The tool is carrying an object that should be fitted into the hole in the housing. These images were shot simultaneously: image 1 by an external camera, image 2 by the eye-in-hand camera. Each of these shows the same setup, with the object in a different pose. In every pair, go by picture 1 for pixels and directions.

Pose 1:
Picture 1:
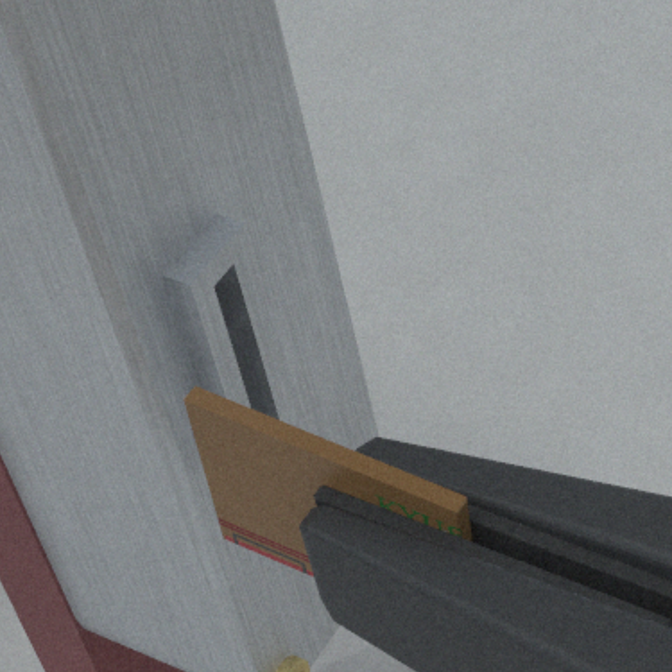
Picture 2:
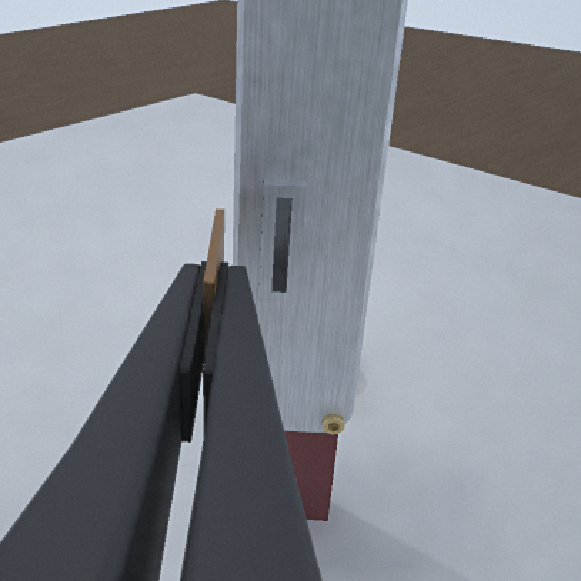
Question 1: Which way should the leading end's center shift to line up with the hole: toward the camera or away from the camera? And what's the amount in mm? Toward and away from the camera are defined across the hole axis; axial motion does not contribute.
Away, 7.8 mm
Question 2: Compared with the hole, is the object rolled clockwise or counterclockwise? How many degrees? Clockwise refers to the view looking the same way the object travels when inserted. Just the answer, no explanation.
0 deg
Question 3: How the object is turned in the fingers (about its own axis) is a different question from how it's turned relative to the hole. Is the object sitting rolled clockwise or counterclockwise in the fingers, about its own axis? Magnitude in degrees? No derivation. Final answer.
0 deg
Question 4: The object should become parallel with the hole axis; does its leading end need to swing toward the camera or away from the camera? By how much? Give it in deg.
Away, 3 deg
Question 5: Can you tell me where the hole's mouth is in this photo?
[248, 356]
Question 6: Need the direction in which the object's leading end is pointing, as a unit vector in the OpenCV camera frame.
[-0.90, -0.36, 0.24]

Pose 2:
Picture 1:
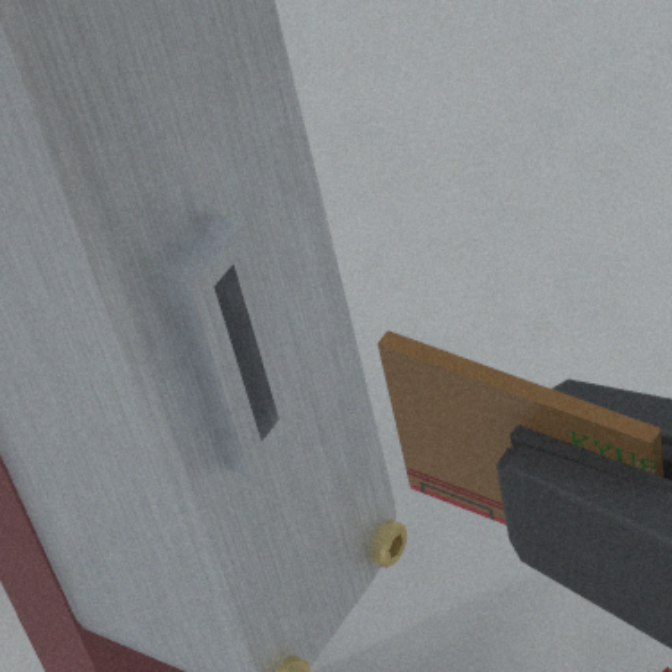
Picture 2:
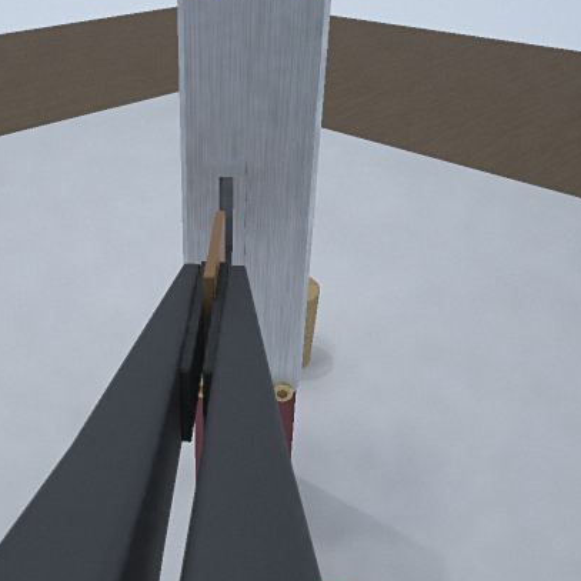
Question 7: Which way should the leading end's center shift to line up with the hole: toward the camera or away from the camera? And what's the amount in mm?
0.0 mm
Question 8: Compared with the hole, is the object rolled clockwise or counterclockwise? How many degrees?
0 deg
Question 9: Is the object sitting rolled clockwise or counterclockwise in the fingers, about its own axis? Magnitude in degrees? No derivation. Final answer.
0 deg
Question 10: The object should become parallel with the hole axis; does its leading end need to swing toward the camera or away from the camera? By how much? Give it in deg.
0 deg
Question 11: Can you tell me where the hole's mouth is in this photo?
[248, 356]
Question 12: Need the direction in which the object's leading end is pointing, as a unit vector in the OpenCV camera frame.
[-0.90, -0.33, 0.28]

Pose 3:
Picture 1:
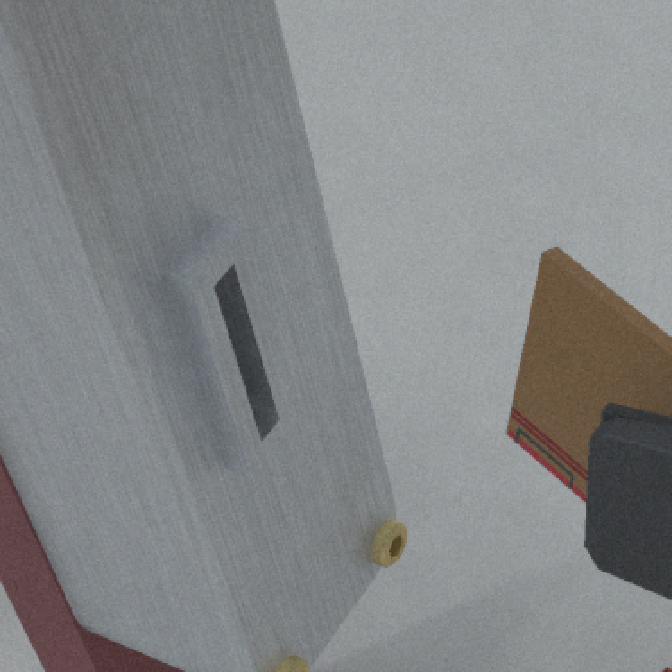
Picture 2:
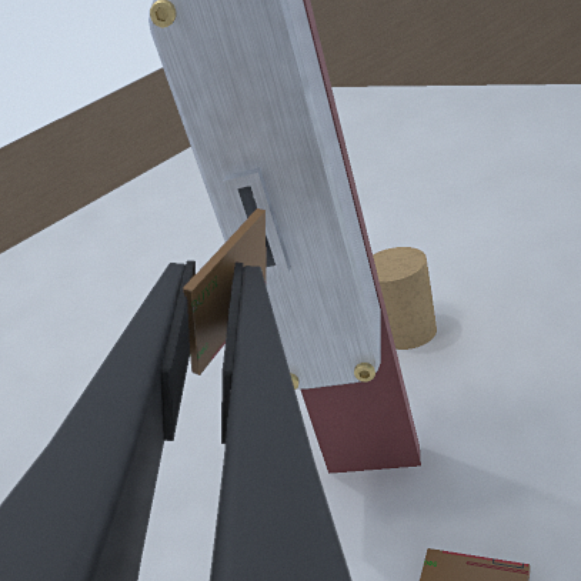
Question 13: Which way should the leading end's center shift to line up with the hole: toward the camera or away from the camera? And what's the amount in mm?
Away, 1.8 mm
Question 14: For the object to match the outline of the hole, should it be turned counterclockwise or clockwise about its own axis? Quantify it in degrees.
Counterclockwise, 18 deg
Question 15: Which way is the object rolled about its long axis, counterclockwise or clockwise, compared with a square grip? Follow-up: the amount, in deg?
Counterclockwise, 2 deg
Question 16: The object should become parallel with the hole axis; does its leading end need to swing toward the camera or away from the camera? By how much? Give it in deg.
Toward, 11 deg
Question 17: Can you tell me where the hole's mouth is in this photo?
[248, 356]
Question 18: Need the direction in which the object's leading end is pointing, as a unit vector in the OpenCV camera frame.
[-0.69, -0.57, 0.44]

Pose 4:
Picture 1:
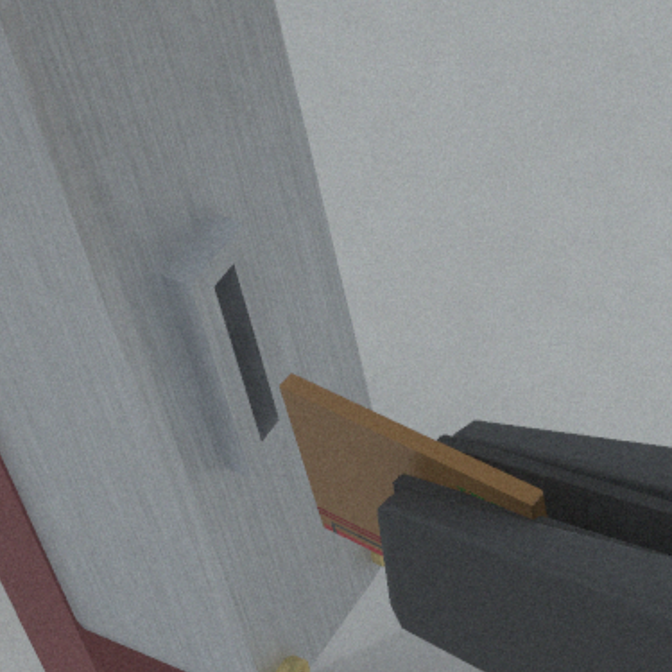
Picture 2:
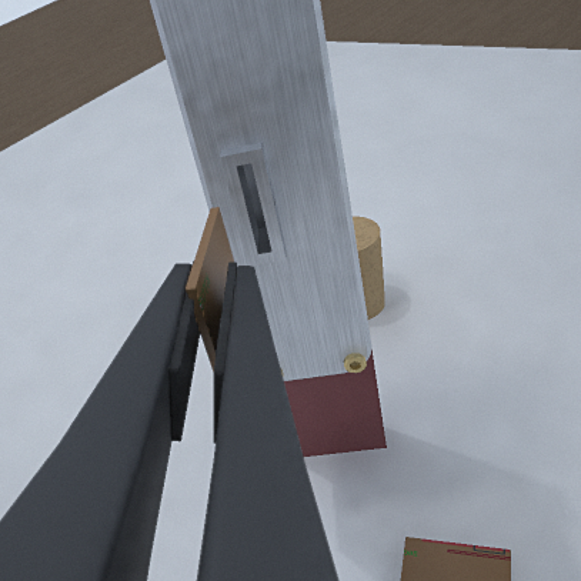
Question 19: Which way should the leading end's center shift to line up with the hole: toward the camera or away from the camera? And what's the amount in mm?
Away, 1.6 mm
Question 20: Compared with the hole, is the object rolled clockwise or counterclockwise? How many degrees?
Counterclockwise, 1 deg
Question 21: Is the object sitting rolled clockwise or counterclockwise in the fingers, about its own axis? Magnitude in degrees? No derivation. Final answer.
Counterclockwise, 14 deg
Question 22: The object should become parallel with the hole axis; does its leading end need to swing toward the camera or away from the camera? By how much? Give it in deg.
Toward, 4 deg
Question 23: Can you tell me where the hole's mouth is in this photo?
[248, 356]
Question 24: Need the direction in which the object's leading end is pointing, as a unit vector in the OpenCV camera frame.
[-0.86, -0.39, 0.34]
